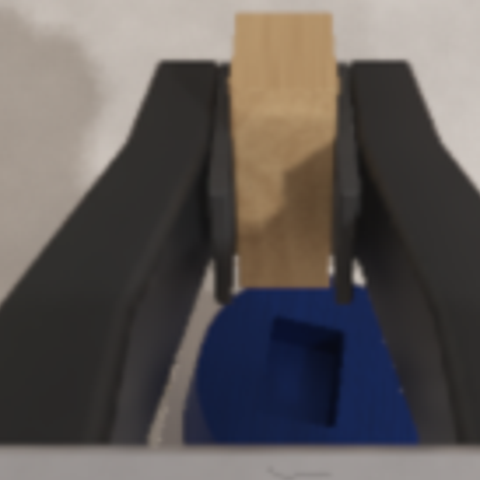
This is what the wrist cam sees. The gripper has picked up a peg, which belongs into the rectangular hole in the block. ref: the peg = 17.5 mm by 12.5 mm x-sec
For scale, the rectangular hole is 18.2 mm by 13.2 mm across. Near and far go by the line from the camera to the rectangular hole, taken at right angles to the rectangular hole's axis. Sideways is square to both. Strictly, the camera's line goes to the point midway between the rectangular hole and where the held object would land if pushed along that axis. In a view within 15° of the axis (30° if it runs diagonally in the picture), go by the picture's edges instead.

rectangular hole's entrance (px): (303, 370)
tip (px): (283, 243)
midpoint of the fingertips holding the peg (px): (283, 114)
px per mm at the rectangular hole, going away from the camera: 5.3
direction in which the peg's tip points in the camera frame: [0.00, 0.80, 0.60]
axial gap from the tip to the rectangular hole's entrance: 31.6 mm
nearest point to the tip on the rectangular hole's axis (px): (349, 272)
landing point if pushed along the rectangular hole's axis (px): (247, 345)

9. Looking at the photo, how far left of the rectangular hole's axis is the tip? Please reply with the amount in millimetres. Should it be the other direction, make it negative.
+10.3

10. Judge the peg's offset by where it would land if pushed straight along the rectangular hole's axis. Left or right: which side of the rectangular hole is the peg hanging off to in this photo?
left

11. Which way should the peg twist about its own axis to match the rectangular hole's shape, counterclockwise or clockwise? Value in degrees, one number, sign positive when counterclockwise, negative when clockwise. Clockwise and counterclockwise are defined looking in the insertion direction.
-7

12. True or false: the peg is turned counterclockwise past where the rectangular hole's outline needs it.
True

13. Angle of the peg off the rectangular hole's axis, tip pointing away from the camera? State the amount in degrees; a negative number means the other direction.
-9

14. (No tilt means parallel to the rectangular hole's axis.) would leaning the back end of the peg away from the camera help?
no

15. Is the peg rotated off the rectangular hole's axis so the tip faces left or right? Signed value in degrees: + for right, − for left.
+15

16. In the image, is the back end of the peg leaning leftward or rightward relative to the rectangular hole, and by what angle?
Leftward, 15°
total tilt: 17°
